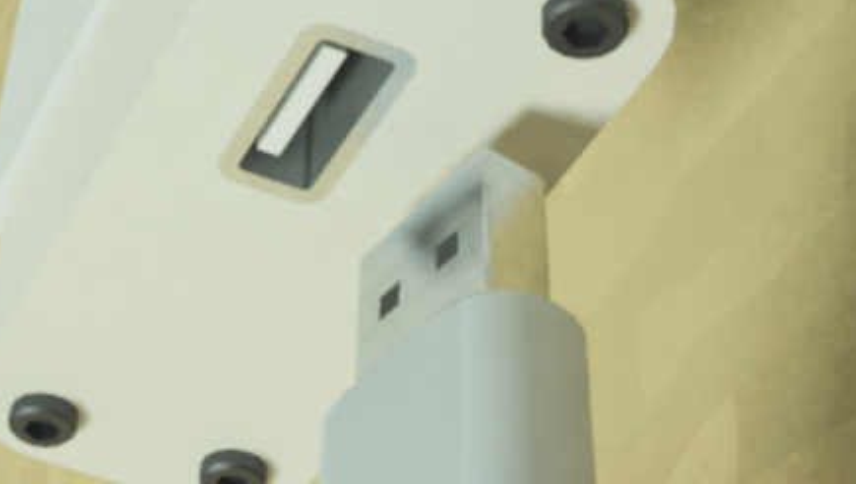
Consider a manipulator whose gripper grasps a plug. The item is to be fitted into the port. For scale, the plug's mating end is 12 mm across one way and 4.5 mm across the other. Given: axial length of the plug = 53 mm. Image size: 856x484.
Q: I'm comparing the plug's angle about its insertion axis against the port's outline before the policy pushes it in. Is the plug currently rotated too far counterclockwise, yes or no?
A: No.
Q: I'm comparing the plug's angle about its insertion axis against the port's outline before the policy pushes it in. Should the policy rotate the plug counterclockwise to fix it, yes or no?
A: Yes.
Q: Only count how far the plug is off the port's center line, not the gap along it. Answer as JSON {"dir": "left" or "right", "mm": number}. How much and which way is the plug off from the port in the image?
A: {"dir": "right", "mm": 8.0}
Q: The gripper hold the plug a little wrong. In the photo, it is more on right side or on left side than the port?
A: Right side
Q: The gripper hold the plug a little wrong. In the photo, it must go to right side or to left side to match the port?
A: Left side
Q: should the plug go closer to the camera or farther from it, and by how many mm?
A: closer to the camera, 3.8 mm
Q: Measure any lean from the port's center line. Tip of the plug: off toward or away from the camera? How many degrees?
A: Away, 3°
